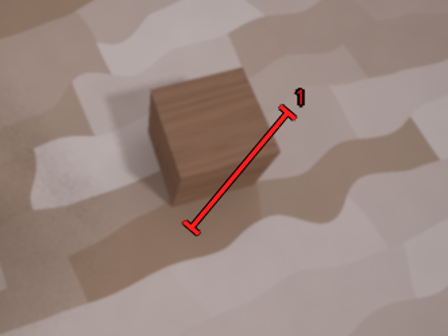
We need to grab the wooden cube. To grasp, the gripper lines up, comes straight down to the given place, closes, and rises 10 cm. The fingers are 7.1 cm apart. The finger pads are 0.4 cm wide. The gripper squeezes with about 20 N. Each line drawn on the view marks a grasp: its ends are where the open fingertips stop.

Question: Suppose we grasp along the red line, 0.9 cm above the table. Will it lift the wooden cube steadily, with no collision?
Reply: No.
